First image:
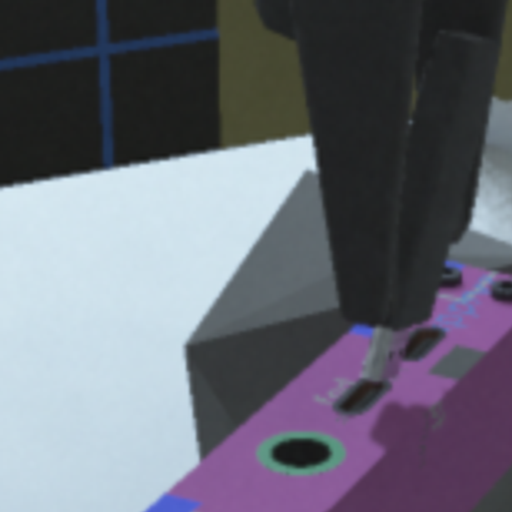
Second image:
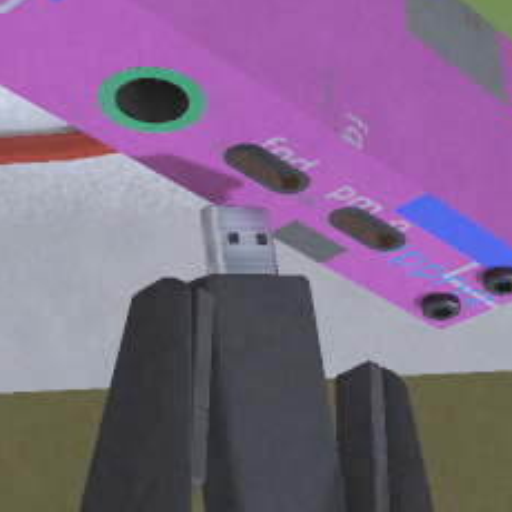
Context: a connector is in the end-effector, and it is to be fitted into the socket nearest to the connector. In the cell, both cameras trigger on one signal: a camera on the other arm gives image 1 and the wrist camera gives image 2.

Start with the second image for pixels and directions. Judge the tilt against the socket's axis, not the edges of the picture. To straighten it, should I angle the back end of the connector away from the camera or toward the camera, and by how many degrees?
Toward the camera, 19 degrees

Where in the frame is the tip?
(234, 208)

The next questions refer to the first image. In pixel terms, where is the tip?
(379, 377)

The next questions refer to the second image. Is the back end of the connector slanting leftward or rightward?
It slants rightward.

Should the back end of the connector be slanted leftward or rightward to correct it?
It should be slanted leftward.

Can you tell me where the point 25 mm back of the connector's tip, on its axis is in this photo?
(273, 481)

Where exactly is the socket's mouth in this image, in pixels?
(267, 169)

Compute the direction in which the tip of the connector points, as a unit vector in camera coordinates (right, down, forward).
[-0.16, -0.90, 0.40]

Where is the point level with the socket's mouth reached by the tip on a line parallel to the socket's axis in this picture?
(235, 174)

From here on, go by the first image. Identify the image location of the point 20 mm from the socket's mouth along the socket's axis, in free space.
(363, 243)

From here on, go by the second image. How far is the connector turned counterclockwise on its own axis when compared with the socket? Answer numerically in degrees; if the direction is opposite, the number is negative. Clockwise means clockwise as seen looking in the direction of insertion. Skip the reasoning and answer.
4

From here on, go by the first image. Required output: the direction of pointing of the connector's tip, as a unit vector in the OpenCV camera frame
[-0.27, 0.95, 0.16]

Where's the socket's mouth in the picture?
(362, 396)

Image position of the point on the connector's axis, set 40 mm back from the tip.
(467, 47)

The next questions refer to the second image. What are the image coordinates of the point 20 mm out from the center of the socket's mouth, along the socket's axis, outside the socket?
(263, 359)

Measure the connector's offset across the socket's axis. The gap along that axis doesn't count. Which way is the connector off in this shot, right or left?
It's off to the left.

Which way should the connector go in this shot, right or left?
It should go right.

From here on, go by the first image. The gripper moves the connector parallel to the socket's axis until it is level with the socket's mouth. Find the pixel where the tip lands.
(378, 406)

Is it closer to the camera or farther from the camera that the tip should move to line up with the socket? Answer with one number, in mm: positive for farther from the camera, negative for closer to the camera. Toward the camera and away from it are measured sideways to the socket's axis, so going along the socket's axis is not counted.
3

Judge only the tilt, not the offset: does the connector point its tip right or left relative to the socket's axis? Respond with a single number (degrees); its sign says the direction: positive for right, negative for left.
-14

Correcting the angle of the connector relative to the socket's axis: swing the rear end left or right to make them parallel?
left

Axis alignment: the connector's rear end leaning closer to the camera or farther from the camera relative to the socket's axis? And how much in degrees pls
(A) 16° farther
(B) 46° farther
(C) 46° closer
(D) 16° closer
A

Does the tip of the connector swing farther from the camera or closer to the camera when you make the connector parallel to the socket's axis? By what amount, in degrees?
farther, 16°
